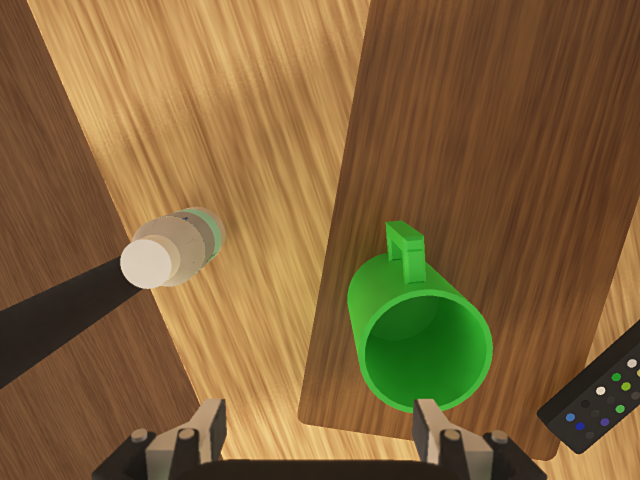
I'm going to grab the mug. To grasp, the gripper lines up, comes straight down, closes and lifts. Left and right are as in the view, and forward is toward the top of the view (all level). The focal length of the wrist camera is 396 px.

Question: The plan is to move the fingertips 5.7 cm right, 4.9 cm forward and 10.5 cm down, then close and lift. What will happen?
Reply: It's held firmly, and lifts cleanly.

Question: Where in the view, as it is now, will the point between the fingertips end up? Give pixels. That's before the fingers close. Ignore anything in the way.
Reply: (412, 239)

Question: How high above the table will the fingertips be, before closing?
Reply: 6.5 cm

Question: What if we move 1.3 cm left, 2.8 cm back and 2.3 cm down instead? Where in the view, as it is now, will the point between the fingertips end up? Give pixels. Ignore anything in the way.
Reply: (290, 439)

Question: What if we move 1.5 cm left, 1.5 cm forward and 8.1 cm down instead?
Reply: (293, 304)

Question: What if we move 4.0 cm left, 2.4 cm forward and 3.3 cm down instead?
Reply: (231, 323)

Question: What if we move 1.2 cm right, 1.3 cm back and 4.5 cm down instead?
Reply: (343, 382)

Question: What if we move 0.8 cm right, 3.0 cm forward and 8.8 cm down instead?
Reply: (332, 276)

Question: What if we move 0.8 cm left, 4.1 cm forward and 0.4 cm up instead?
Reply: (296, 319)

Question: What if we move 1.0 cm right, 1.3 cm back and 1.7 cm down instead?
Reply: (341, 420)
